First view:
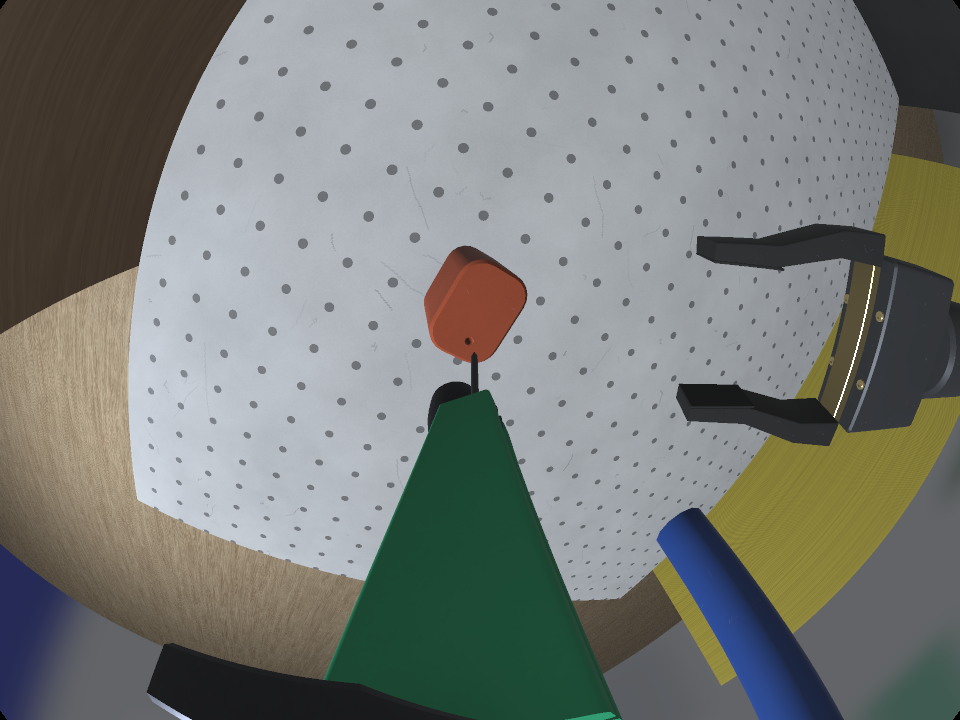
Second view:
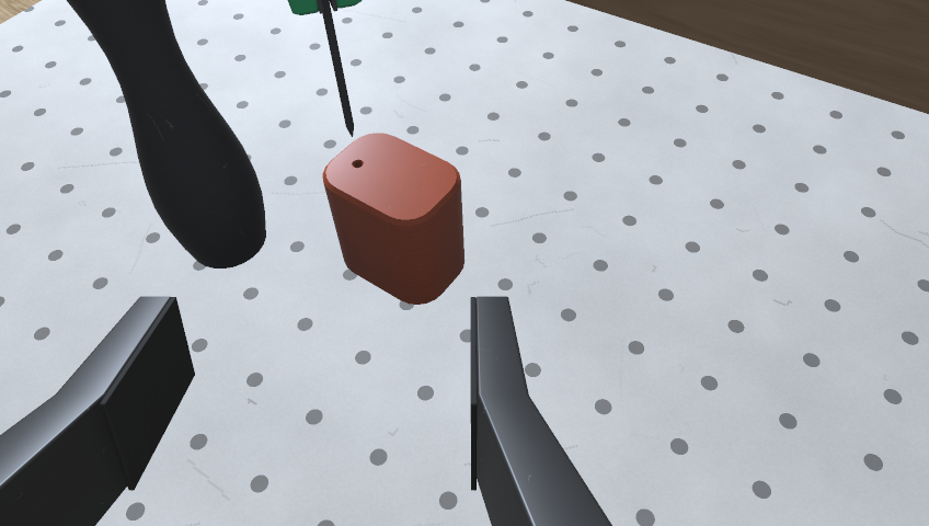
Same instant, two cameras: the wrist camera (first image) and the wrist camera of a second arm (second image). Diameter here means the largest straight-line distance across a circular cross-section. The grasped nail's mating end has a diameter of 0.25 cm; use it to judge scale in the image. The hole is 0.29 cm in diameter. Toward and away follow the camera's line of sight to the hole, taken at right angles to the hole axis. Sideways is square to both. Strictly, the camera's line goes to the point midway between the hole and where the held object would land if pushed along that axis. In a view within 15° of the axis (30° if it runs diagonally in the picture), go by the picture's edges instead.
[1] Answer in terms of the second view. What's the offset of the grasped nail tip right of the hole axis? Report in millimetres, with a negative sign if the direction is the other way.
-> 0.0
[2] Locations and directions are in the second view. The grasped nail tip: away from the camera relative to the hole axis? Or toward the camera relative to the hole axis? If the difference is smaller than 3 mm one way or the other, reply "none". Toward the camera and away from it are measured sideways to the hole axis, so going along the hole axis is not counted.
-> none
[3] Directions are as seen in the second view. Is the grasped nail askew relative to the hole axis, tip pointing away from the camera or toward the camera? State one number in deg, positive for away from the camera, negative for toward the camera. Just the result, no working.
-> -10
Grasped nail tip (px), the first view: [474, 352]
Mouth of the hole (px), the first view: [469, 341]
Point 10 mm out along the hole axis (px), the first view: [473, 350]
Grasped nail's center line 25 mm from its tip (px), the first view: [474, 387]
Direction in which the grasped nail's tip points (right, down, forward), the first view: [-0.02, -0.48, 0.88]
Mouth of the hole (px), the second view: [357, 163]
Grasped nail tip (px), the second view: [352, 136]
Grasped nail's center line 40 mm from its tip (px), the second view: [326, 9]
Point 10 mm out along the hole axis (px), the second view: [352, 140]
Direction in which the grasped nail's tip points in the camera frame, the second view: [0.07, 0.74, 0.67]
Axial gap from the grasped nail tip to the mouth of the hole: 11.5 mm
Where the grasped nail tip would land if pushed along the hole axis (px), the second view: [357, 163]
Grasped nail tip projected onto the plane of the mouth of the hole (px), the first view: [469, 341]
